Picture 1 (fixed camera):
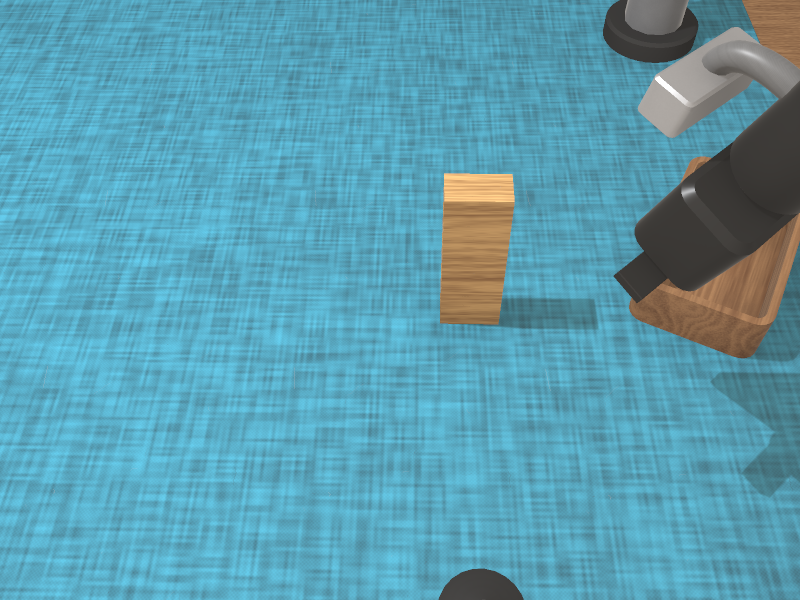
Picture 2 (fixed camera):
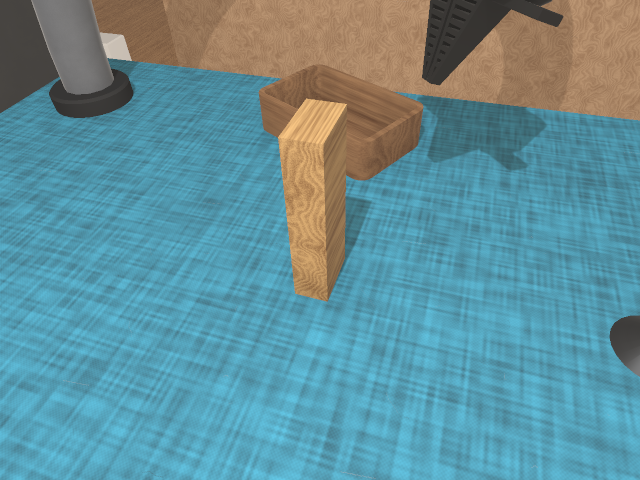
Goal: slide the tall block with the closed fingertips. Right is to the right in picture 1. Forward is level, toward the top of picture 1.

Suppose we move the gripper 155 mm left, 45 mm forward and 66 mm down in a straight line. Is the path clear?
No.
